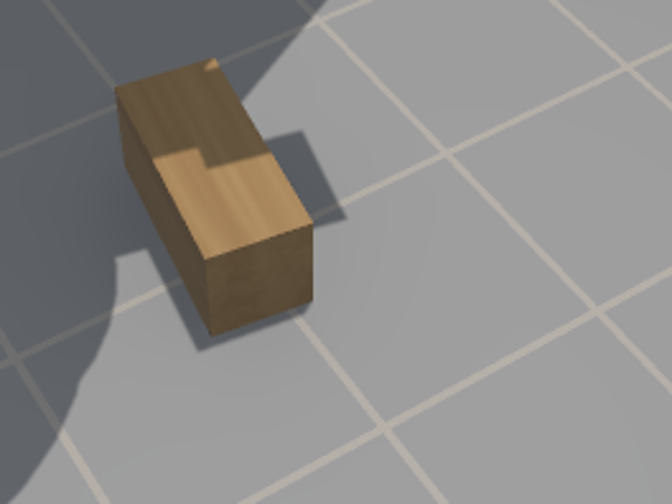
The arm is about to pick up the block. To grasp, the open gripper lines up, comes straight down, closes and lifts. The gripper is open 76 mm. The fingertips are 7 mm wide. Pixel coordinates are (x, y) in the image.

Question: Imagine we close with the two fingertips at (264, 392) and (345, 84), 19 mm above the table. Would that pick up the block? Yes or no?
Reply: No
